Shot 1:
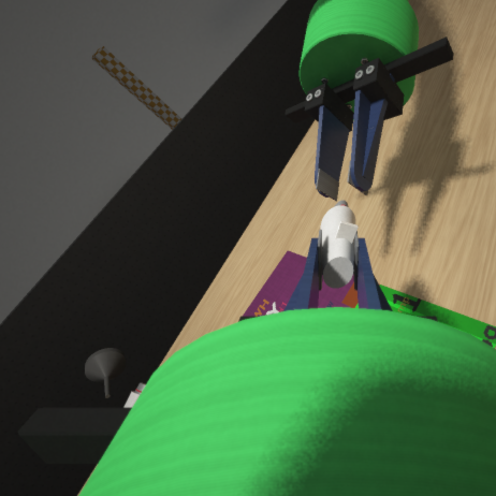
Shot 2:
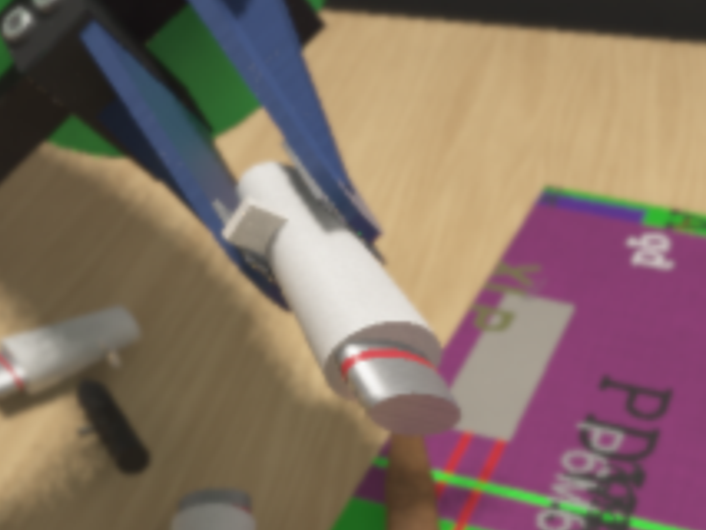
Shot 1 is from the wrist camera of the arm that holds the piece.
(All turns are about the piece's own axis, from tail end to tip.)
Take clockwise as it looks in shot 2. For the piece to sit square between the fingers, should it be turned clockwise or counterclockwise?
clockwise
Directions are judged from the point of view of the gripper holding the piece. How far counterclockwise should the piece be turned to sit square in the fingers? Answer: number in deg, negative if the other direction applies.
+17
